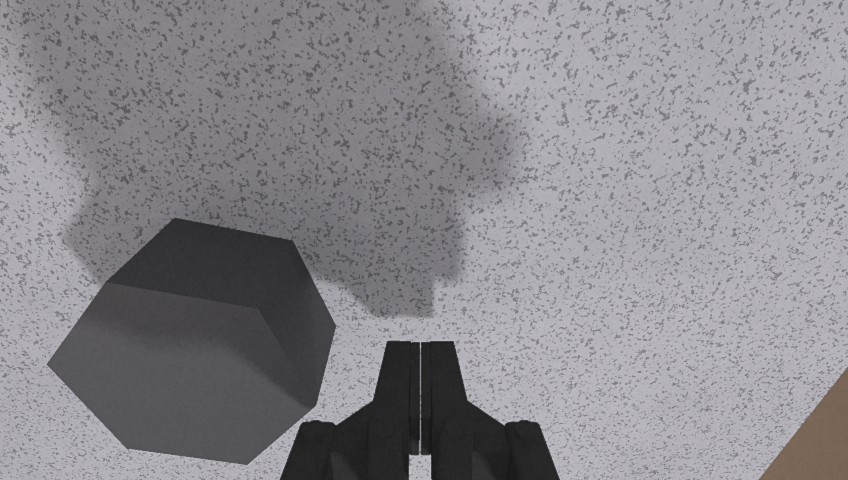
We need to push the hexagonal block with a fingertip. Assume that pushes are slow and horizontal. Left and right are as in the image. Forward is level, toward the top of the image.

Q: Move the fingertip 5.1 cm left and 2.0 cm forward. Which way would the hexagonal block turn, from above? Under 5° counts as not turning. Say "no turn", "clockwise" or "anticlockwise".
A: anticlockwise

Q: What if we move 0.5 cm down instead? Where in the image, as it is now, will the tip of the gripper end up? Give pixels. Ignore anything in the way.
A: [420, 348]

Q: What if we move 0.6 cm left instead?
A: [398, 360]

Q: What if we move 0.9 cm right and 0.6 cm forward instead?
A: [454, 344]
